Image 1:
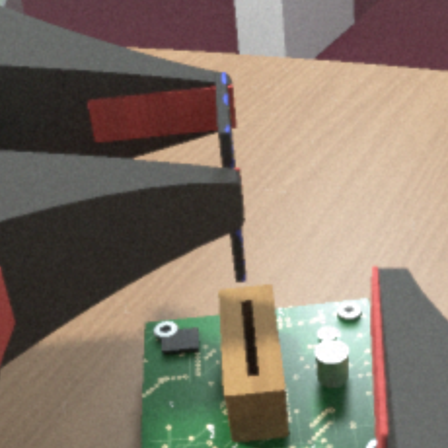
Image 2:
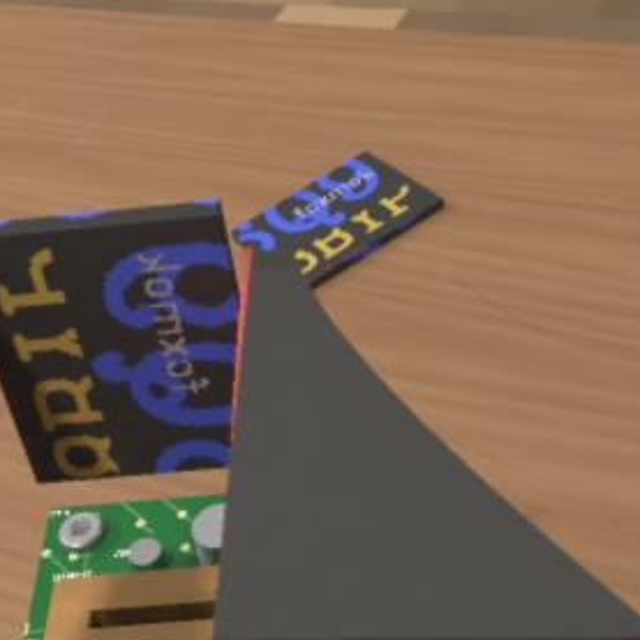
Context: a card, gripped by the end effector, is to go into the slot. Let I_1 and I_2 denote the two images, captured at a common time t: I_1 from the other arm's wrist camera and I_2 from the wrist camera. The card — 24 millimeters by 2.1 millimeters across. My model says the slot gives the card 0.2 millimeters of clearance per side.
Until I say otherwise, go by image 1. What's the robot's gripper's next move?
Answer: It's lined up and straight, so push it straight in.
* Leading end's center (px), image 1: (238, 245)
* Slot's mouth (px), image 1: (249, 336)
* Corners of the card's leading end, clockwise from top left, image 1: (230, 212), (240, 211), (247, 282), (235, 283)
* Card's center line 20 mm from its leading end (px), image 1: (228, 157)
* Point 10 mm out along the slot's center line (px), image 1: (245, 300)
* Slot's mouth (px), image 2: (195, 611)
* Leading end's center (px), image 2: (154, 467)
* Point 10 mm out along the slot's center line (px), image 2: (178, 555)
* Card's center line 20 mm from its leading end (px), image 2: (112, 321)
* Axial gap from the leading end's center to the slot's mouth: 2.41 cm
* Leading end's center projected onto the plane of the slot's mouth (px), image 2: (196, 611)
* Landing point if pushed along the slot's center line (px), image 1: (249, 337)
